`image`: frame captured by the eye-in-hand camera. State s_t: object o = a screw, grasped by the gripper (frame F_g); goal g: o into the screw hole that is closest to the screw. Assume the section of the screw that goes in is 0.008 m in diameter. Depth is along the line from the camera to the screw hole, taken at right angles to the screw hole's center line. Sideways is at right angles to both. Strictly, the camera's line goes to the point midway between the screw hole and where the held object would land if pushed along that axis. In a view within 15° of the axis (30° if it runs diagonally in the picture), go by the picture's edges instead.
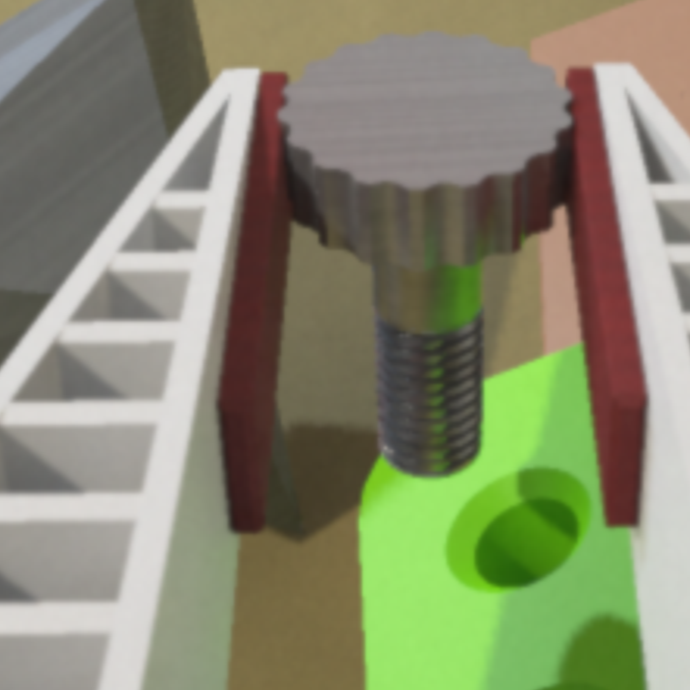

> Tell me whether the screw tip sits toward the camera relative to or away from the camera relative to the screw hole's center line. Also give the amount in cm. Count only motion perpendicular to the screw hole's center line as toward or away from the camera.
toward, 0.17 cm
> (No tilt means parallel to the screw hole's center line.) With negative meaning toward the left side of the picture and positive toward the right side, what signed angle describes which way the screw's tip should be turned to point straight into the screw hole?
+22°
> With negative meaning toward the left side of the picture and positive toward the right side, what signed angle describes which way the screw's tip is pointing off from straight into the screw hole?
-22°
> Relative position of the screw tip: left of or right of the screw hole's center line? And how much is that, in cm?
left, 0.24 cm
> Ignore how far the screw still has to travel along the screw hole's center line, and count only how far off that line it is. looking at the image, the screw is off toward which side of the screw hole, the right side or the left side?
the left side
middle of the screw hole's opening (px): [517, 528]
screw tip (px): [431, 444]
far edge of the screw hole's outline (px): [497, 495]
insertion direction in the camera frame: [0.42, 0.76, 0.50]
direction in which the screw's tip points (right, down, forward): [0.02, 0.83, 0.55]
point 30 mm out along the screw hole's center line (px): [353, 252]
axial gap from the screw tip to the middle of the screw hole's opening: 1.31 cm
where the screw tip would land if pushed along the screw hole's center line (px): [500, 557]
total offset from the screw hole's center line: 0.29 cm
